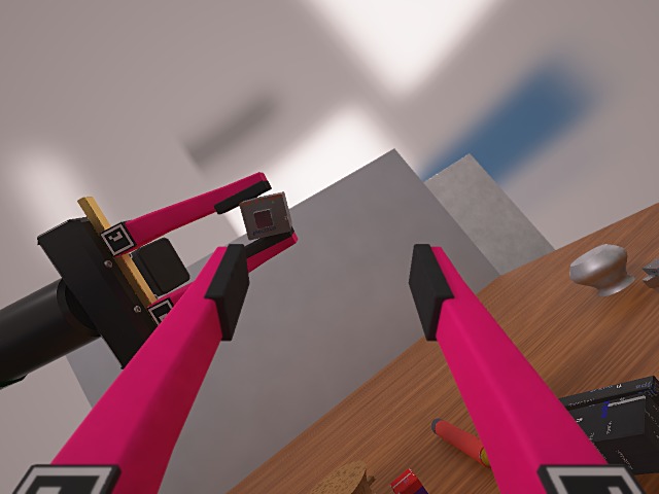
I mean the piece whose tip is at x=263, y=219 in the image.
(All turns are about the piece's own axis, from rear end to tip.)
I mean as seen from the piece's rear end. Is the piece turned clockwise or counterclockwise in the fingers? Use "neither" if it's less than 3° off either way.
counterclockwise
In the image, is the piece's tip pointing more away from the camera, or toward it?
toward
